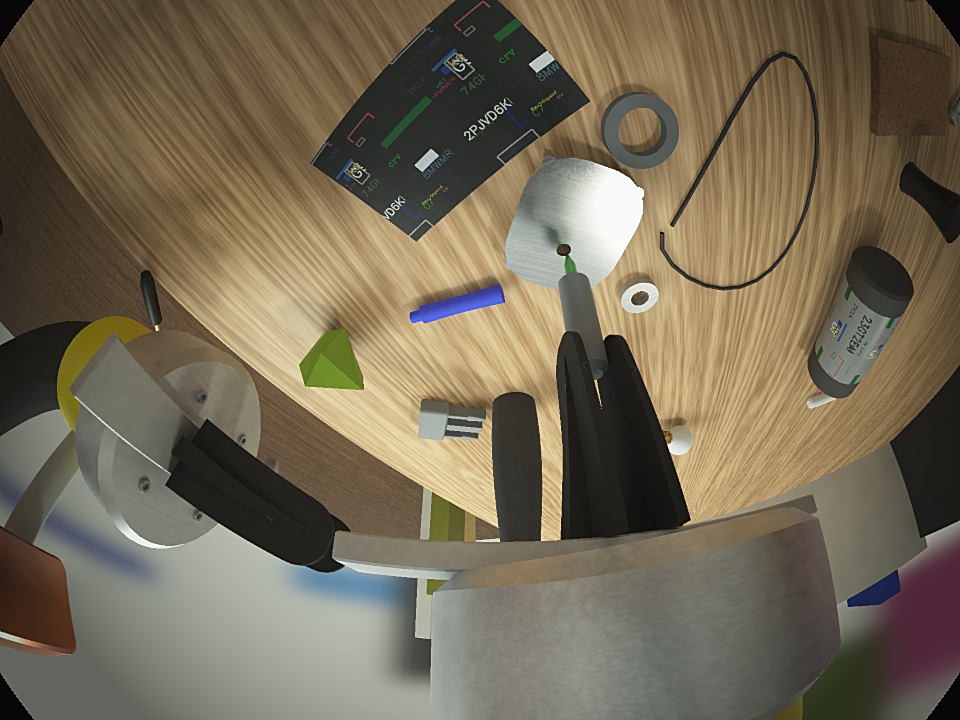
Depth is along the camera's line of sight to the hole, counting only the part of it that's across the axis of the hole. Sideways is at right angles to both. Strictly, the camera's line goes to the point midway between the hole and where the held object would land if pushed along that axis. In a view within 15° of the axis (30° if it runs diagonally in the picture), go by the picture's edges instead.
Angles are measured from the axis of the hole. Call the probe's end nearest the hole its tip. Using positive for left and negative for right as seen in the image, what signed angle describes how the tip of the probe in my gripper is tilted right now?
-3°
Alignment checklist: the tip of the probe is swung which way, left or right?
right
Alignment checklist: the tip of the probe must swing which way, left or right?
left
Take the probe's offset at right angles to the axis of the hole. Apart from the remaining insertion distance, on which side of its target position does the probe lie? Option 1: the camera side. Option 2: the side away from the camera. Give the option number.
2
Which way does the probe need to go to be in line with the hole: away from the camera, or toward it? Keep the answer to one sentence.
It needs to go toward the camera.
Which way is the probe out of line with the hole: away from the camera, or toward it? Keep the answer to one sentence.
It is out of line away from the camera.
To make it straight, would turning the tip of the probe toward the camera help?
No
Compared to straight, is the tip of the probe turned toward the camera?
Yes
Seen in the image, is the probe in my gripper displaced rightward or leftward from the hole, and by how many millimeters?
Rightward, 0.7 mm
